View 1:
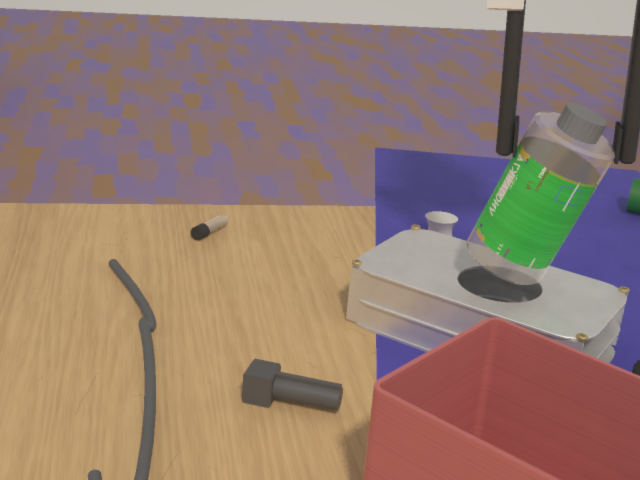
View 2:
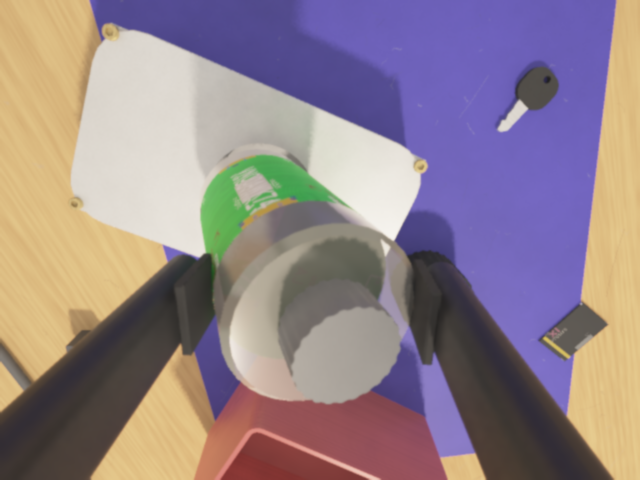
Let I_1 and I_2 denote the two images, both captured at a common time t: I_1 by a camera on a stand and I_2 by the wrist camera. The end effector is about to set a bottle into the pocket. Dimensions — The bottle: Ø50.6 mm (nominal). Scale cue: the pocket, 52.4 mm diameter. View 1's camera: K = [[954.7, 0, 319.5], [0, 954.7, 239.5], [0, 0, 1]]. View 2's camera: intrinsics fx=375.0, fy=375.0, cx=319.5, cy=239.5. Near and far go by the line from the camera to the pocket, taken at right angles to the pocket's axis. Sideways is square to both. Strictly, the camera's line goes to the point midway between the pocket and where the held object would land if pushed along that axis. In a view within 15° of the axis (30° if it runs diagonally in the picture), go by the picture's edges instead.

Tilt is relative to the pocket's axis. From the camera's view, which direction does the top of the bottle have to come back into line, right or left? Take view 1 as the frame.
Left

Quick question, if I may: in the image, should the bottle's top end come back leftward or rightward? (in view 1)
It should come back 18.1° leftward.

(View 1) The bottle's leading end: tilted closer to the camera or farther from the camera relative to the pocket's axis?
Farther

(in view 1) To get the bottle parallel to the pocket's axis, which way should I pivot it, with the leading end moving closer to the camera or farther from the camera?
Closer
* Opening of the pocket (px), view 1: [499, 283]
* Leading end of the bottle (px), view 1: [502, 261]
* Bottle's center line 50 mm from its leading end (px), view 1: [541, 194]
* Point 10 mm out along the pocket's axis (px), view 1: [502, 268]
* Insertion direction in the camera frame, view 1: [-0.08, 0.92, 0.39]
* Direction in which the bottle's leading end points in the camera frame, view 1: [-0.36, 0.80, 0.48]
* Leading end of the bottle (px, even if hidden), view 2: [256, 204]
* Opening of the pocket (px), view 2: [261, 198]
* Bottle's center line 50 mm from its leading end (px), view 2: [284, 251]
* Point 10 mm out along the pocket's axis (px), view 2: [258, 203]
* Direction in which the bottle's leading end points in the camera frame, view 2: [-0.33, -0.39, 0.86]
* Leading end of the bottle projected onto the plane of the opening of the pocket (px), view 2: [260, 197]
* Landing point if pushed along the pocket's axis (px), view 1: [499, 283]
